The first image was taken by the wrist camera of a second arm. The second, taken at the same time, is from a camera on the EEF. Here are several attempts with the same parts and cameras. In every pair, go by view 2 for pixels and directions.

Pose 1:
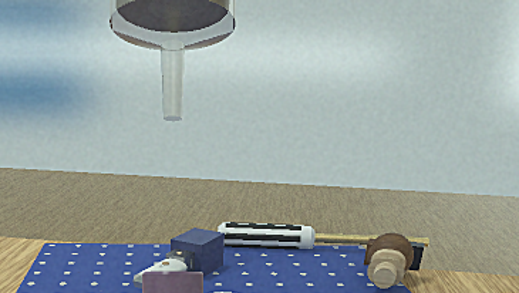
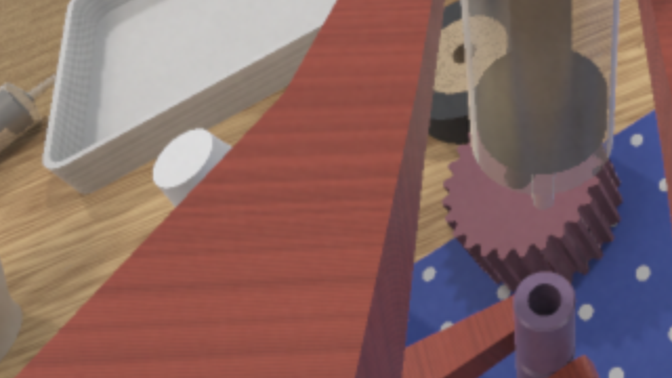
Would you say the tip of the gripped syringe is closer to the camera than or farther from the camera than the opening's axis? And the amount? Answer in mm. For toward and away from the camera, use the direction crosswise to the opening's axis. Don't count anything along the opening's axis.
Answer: 0.0 mm

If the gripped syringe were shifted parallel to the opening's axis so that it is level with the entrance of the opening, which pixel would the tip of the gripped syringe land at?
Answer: (544, 299)

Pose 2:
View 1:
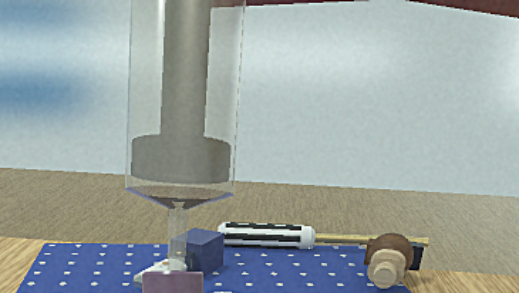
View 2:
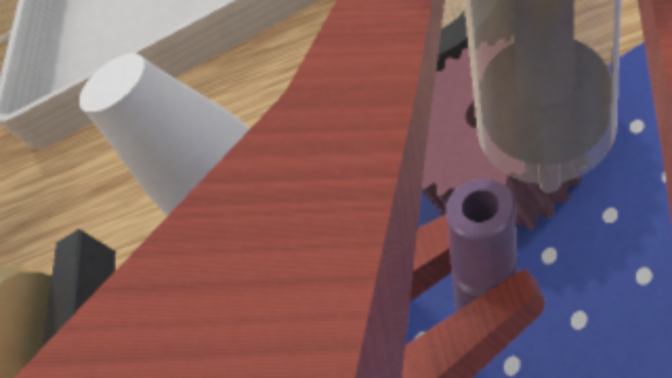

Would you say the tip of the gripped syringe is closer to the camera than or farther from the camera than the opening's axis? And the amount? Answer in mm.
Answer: farther, 2.9 mm

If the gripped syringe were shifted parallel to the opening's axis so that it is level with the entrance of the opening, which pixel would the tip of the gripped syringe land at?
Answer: (549, 185)

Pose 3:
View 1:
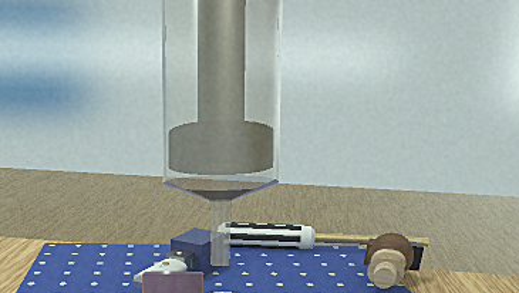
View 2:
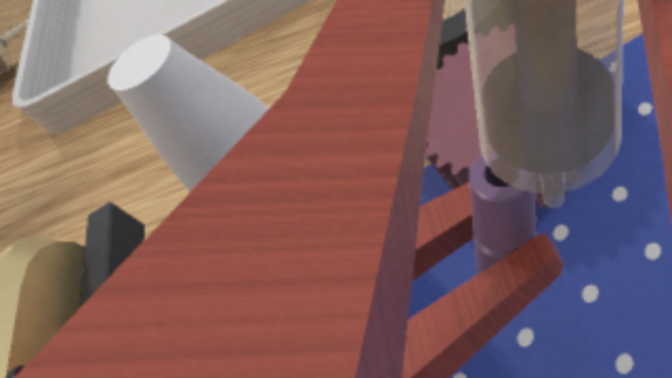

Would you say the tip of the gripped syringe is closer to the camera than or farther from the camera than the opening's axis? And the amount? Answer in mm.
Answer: closer, 6.5 mm

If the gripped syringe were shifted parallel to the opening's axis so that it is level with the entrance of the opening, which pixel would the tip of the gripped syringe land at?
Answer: (553, 203)
